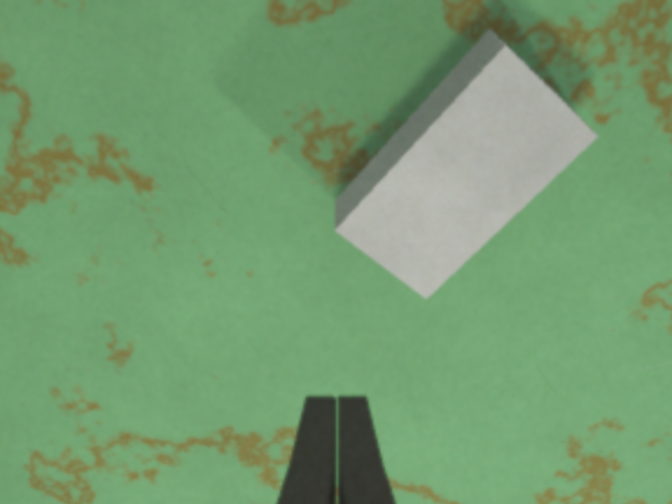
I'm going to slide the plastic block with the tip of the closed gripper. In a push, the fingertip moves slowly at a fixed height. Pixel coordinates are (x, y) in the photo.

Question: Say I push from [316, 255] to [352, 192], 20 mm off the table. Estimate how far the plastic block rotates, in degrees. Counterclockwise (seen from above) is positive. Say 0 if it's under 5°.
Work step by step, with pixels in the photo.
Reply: In the photo, it goes mostly up.
The center of mass is at [456, 170]. Projected to the push's height, it's at [457, 174].
The push's line passes left of the center of mass.
Pushing up, left of the center of mass, turns it clockwise.
Answer: -15
